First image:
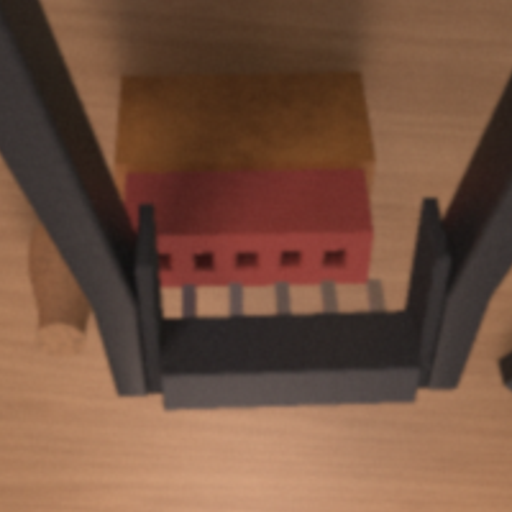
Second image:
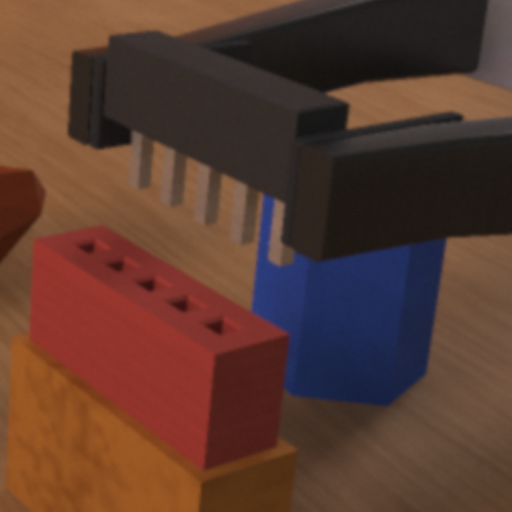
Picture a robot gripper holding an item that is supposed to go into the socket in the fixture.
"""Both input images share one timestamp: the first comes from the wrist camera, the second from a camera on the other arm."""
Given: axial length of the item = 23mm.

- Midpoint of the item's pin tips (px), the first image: (281, 286)
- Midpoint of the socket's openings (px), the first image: (247, 261)
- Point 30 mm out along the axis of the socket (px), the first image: (252, 388)
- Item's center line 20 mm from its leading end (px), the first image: (289, 375)
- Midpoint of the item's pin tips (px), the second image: (205, 221)
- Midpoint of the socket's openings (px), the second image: (152, 283)
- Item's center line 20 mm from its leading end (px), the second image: (218, 87)
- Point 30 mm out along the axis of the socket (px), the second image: (167, 87)
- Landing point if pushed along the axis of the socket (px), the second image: (199, 291)
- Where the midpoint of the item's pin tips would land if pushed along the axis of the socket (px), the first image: (278, 243)
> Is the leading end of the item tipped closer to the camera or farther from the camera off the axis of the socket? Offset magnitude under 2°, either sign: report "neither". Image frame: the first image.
neither
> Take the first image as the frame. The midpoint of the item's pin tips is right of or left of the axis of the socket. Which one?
Right
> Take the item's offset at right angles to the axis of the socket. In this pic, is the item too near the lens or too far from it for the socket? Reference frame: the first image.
Too near
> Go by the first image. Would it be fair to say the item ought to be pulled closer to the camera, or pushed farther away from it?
pushed
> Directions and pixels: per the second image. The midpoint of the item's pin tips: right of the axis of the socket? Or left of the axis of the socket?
Right
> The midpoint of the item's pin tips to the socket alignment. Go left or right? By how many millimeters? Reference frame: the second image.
Left, 7 mm
